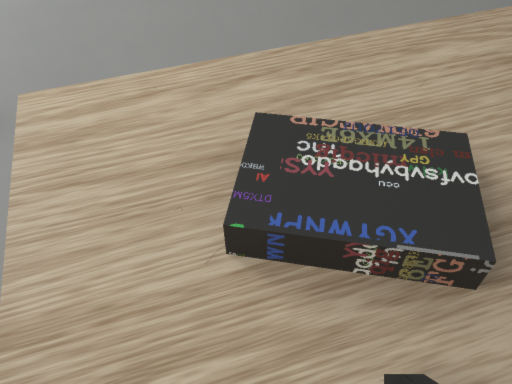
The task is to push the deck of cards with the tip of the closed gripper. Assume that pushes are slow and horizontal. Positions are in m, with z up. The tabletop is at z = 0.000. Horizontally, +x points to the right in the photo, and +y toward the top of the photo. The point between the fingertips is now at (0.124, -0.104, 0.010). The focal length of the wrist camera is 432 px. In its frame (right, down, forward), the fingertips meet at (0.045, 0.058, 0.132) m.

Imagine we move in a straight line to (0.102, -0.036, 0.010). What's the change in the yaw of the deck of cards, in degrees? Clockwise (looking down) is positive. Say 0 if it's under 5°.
18

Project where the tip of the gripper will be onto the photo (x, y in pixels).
(309, 210)

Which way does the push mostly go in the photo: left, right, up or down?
up

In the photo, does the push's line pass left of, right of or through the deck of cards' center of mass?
Left of it
